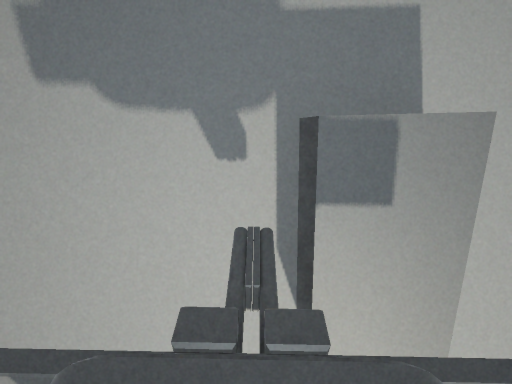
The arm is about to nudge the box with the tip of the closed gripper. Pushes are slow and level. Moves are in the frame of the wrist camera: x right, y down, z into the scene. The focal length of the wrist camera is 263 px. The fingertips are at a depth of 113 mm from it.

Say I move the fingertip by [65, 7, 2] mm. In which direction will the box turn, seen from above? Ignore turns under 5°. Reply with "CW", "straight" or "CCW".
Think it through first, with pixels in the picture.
The push goes from [253, 238] to [402, 252].
In the picture, it goes mostly right.
The center of mass is at [369, 236]. Projected to the push's height, it's at [382, 250].
The push's line passes through the center of mass.
Pushing right, through the center of mass, slides it with almost no turn.
Answer: straight

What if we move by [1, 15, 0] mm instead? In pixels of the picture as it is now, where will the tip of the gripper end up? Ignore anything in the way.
[255, 273]
